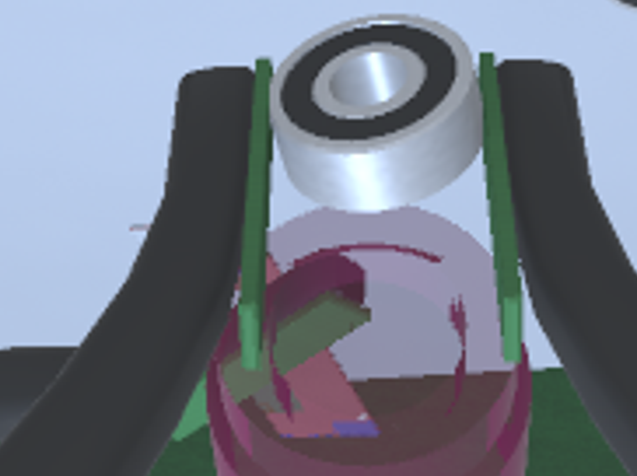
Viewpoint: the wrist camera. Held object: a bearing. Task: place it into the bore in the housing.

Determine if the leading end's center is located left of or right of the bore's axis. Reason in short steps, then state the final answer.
Leading end at (384, 138), bore at (366, 327)
Gap along the axis ≈ 19.6 mm
Pushed straight in, it lands at (387, 266)
Its miss has a component of 22.3 px right
Scale that way ≈ 11.28 px/mm
Offset = 22.3 / 11.28 = 2.0 mm
So: right

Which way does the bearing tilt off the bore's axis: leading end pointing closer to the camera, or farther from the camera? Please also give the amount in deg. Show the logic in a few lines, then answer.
If it were straight, the bearing would be seen about 36° from end-on
It's seen about 50° from end-on
Its tail end leans 50 - 36 = 14° farther from the camera, so its leading end points closer to the camera
So: 14° closer

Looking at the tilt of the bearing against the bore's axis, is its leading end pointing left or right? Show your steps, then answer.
Leading end at (384, 138)
10 mm back along its center line: (359, 46)
If it were straight, that would be at (382, 63)
The difference has a component of 23.1 px left
At about 12.65 px/mm, that's 23.1 / 12.65 = 1.8 mm
Its tail end leans asin(1.8 / 10) = 10° that way, so its leading end points right
So: right

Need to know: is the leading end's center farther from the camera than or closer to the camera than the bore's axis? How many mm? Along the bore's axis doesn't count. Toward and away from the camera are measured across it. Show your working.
Leading end at (384, 138), bore at (366, 327)
Gap along the axis ≈ 19.6 mm
Pushed straight in, it lands at (387, 266)
Its miss has a component of 59.7 px farther from the camera
Scale that way ≈ 9.7 px/mm
Offset = 59.7 / 9.7 = 6.2 mm
So: 6.2 mm farther
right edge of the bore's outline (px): (466, 323)
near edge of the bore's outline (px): (369, 416)
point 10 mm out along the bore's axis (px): (364, 265)
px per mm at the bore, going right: 11.4
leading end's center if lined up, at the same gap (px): (362, 201)
